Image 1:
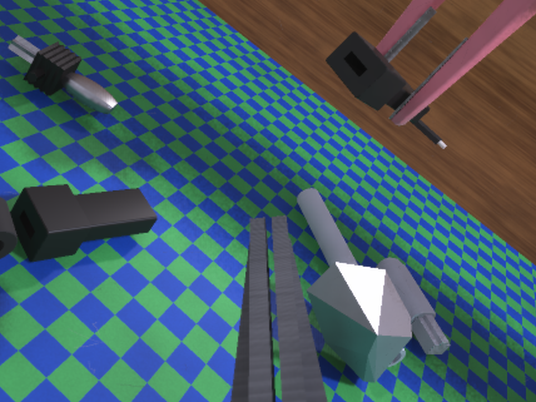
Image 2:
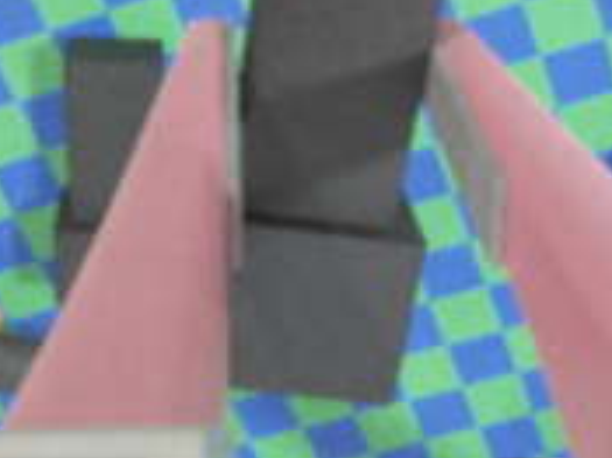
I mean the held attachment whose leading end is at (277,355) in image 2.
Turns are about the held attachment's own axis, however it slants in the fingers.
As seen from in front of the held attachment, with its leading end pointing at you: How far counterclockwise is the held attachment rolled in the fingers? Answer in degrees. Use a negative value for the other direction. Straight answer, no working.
-3

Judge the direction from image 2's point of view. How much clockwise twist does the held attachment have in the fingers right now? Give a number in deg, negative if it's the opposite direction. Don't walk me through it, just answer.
-3

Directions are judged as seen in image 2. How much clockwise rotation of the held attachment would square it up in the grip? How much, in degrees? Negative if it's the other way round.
+3
